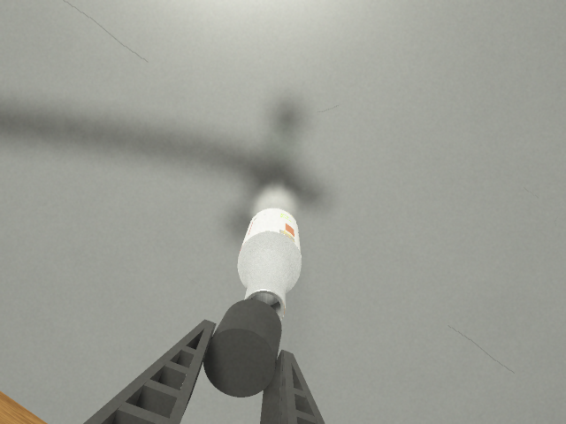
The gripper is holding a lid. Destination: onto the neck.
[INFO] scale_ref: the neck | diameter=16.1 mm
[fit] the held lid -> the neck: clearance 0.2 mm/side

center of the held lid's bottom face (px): [251, 327]
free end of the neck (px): [263, 309]
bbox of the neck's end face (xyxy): [242, 289, 284, 328]
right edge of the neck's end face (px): [284, 312]
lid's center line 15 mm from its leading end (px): [244, 347]
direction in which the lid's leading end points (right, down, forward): [0.09, -0.13, 0.99]
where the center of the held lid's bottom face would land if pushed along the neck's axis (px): [254, 311]
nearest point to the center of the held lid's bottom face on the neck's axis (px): [261, 326]
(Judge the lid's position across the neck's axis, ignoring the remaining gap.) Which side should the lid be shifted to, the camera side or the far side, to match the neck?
The camera side, 1 mm.
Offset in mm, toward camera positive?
-1 mm
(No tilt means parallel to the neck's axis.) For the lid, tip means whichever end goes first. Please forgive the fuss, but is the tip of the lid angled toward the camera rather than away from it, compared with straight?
No
